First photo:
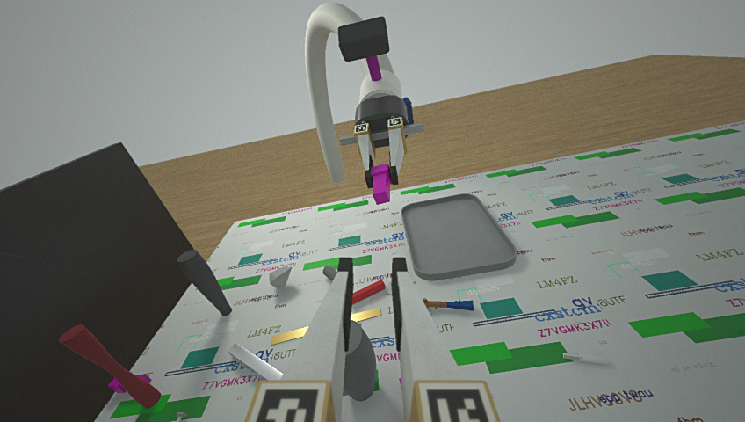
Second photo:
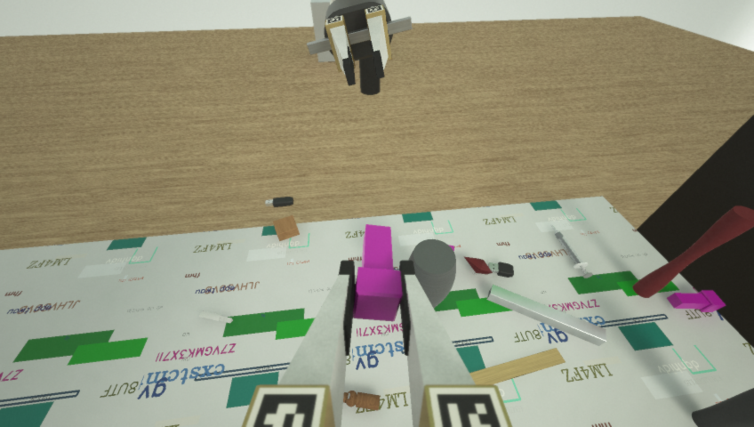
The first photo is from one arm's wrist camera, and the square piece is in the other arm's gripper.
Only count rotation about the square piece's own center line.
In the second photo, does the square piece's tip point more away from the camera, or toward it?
Away

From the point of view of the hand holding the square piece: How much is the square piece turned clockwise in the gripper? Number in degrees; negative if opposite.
8
